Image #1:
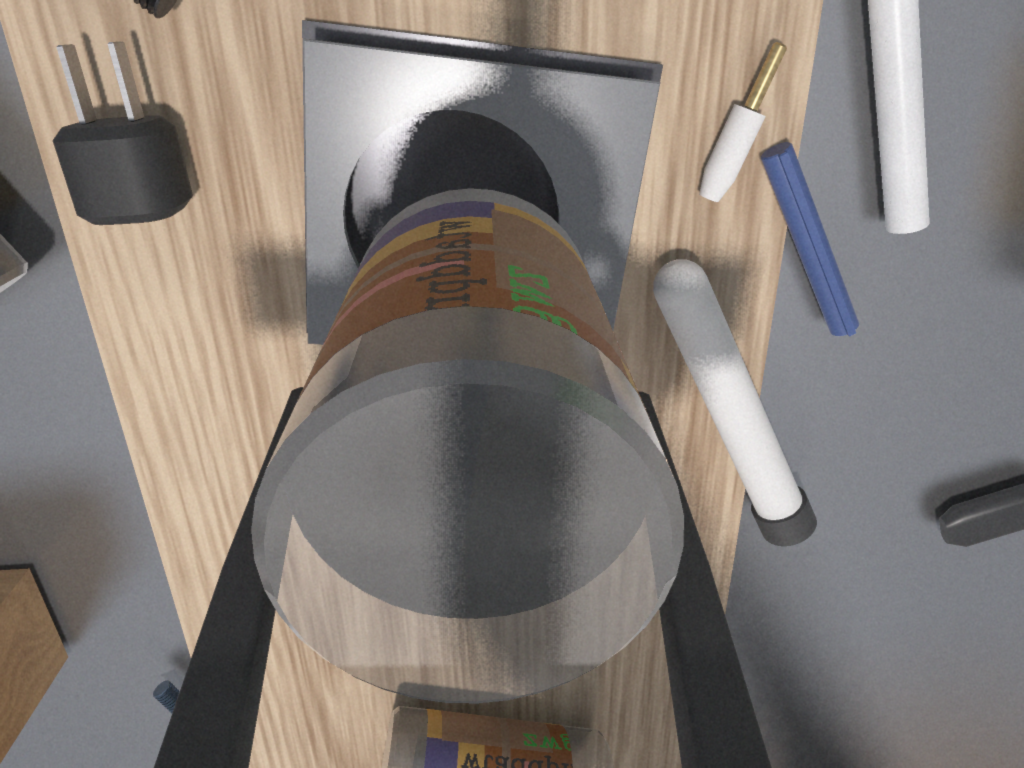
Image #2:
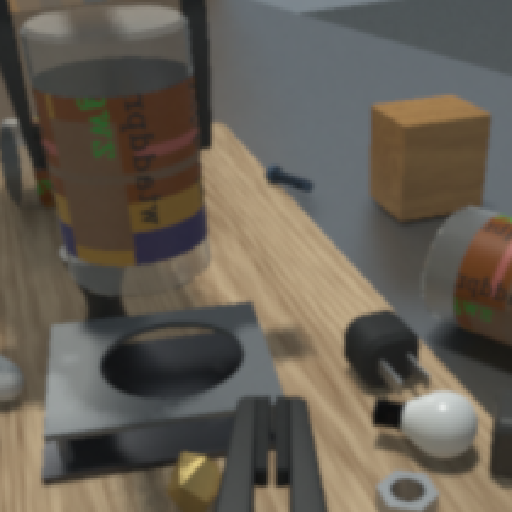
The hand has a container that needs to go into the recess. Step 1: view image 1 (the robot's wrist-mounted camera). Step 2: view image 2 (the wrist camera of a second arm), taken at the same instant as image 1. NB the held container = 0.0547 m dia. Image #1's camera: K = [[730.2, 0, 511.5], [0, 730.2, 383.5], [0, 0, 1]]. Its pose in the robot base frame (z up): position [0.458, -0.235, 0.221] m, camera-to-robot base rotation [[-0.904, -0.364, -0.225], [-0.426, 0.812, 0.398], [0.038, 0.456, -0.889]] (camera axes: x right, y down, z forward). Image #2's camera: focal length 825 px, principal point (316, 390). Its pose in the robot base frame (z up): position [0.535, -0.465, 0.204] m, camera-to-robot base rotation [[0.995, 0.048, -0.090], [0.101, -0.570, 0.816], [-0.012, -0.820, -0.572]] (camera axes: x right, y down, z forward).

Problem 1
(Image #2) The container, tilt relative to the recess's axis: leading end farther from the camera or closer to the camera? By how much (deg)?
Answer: 0°

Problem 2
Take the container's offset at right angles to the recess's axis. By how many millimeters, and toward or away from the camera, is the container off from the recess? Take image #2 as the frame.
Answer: 8 mm away from the camera.

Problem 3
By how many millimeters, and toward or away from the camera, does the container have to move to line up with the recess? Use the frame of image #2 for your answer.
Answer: 8 mm toward the camera.
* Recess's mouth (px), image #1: (452, 224)
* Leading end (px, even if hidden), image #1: (474, 304)
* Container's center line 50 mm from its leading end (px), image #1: (472, 406)
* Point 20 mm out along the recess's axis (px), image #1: (449, 244)
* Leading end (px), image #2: (141, 266)
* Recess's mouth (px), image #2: (172, 357)
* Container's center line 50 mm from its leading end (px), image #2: (122, 140)
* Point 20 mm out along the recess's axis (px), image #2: (167, 315)
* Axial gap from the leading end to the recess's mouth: 39 mm
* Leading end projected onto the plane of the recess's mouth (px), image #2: (154, 349)
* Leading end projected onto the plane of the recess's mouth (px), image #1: (475, 255)

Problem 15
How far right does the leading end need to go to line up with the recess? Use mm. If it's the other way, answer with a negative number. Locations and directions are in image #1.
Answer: -7

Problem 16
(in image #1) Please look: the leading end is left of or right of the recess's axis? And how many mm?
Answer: Right, 7 mm
